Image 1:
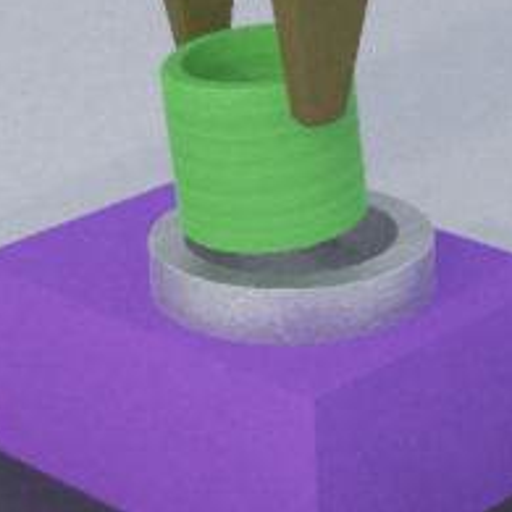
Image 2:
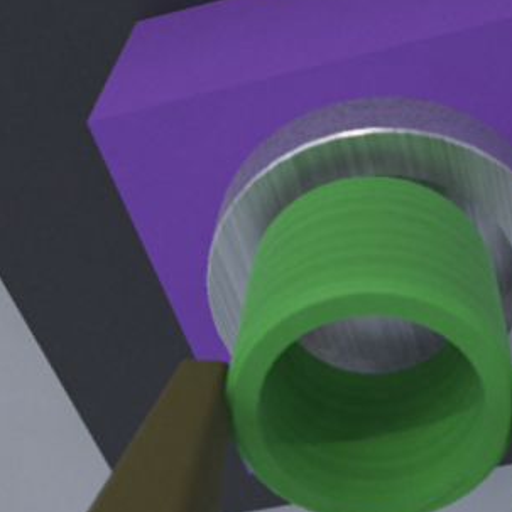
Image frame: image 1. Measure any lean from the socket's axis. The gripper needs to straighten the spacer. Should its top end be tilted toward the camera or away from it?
away

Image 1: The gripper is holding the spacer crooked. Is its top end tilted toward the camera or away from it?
toward

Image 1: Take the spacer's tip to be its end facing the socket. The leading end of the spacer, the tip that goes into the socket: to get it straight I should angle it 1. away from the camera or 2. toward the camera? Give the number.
2

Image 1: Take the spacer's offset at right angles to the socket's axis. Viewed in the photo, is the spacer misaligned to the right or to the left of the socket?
Left

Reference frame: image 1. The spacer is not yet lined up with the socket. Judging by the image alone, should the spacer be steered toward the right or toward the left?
Toward the right

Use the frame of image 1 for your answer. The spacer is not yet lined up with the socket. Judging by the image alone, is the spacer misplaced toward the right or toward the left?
Toward the left

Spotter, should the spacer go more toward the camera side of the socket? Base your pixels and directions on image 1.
No

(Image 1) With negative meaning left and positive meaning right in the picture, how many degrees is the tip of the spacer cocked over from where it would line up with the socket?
4.9°
